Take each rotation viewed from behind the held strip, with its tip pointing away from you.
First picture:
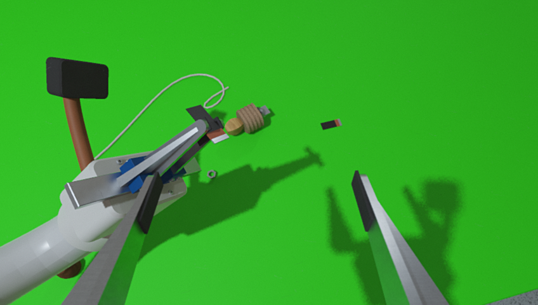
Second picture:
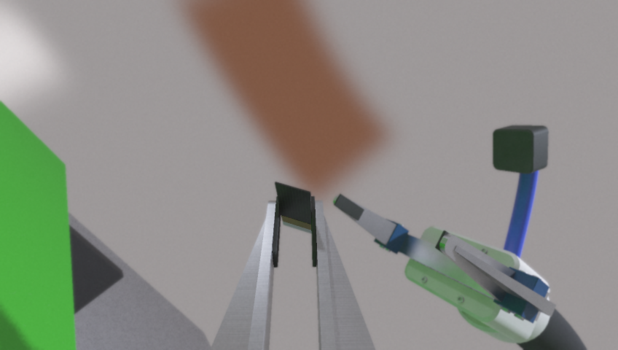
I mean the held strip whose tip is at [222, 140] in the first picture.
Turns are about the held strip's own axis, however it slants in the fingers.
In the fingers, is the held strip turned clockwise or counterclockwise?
clockwise
